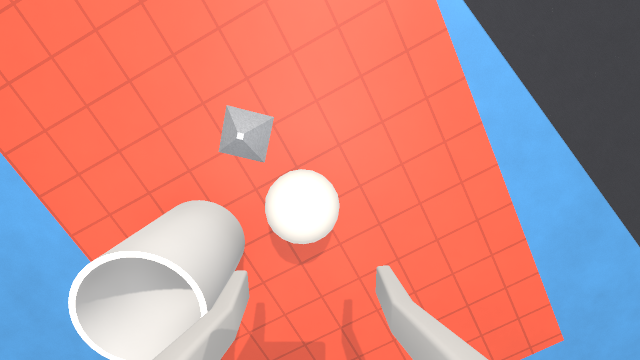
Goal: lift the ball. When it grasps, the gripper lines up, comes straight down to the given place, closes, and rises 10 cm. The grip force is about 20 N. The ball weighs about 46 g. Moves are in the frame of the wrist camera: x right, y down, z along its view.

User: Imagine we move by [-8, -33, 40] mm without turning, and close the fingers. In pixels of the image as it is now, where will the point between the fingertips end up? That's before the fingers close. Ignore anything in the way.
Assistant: [302, 210]

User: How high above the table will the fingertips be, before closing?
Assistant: 38 mm

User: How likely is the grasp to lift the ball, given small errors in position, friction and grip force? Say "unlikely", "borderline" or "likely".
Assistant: borderline

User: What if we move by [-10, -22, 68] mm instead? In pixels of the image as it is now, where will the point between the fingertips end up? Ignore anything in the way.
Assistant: [301, 221]

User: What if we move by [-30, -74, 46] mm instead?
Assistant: [271, 151]
